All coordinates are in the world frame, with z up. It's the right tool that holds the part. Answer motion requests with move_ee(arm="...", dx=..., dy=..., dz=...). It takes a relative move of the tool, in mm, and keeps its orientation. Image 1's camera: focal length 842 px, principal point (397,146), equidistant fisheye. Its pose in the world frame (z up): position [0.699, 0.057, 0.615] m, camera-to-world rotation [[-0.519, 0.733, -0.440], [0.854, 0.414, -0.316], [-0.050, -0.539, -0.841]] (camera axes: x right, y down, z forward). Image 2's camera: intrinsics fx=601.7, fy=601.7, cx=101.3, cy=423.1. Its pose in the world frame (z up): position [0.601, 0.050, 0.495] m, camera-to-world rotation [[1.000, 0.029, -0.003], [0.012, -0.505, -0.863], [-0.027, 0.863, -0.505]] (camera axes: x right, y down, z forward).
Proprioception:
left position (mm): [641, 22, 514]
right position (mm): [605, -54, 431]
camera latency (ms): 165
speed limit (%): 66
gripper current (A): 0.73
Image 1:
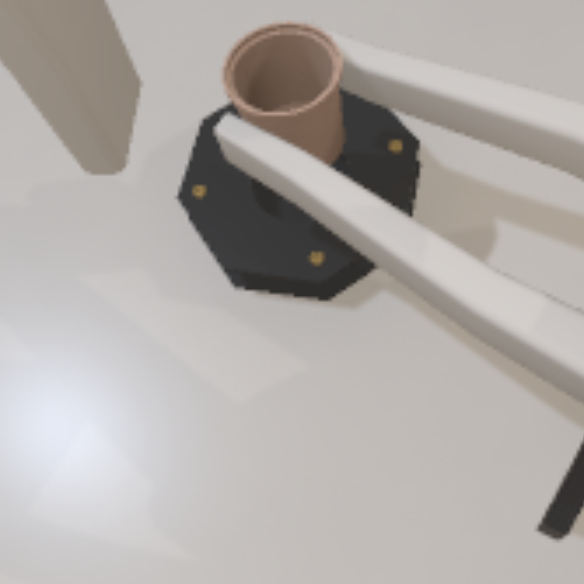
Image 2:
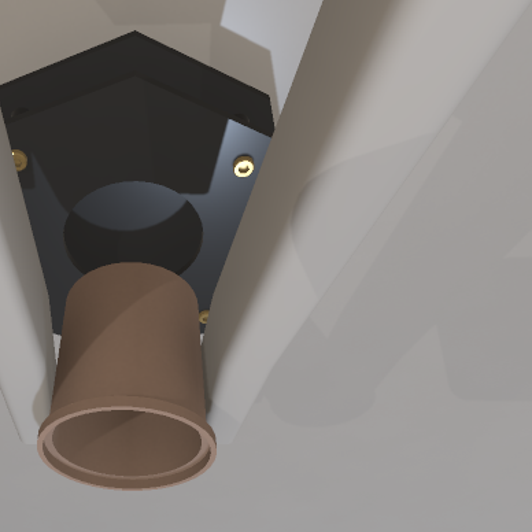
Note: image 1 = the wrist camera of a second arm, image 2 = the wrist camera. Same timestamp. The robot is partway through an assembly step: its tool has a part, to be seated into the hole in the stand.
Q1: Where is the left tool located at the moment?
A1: [641, 22, 514]
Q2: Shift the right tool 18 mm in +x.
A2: move_ee(arm="right", dx=18, dy=0, dz=0)
